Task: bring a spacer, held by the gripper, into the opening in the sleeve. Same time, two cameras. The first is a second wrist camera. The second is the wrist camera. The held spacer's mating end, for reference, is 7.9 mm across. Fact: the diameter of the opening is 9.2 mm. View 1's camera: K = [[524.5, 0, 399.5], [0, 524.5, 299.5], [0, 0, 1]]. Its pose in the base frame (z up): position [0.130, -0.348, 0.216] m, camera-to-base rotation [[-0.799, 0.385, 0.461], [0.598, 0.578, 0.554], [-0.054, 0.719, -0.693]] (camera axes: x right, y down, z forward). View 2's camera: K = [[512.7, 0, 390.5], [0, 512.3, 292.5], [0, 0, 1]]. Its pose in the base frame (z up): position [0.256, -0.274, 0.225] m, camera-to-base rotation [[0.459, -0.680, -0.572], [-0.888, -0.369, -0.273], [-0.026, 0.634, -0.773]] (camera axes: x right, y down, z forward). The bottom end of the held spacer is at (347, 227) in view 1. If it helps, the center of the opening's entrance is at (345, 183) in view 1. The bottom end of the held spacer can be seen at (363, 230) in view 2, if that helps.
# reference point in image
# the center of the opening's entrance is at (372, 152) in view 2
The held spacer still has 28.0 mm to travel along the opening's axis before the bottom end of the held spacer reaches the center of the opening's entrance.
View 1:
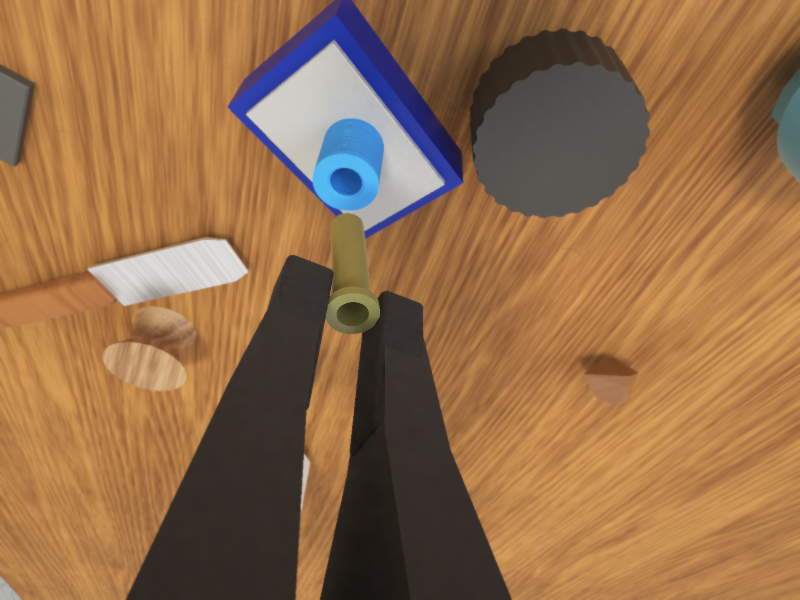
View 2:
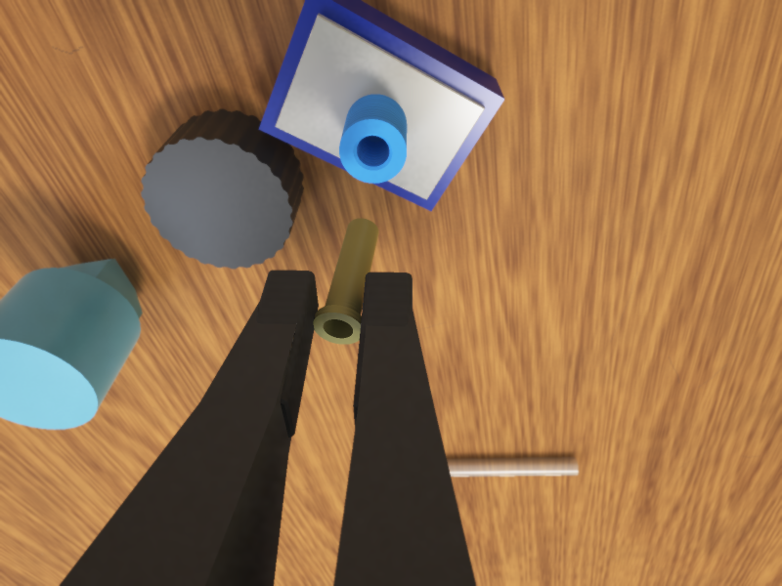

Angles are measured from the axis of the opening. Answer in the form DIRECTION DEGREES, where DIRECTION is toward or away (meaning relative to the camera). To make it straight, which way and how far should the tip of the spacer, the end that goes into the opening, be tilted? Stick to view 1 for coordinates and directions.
toward 7

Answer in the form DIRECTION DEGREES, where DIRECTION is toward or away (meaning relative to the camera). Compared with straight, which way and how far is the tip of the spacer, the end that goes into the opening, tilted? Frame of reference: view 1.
away 7

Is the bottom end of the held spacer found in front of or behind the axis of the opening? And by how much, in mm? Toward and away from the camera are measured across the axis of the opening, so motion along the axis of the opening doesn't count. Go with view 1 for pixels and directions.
In front, 7.4 mm

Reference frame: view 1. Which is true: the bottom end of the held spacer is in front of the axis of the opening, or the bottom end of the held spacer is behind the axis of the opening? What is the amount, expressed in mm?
In front, 7.4 mm

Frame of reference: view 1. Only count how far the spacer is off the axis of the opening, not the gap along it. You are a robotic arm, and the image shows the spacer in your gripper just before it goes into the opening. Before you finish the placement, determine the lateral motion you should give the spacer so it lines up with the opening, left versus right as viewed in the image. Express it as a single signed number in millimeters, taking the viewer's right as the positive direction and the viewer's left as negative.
-2.7 mm
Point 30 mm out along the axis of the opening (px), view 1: (330, 253)
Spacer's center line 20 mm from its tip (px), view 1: (350, 279)
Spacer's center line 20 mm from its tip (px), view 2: (347, 290)
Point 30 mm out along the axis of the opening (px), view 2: (366, 206)
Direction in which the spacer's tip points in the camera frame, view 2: [0.13, -0.74, 0.66]
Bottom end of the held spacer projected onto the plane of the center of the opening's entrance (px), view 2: (369, 178)
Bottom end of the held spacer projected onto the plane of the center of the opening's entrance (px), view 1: (359, 163)

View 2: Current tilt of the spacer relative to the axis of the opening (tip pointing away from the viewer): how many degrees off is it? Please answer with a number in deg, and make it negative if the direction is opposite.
-10

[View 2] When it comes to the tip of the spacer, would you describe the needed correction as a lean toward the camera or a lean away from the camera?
Away
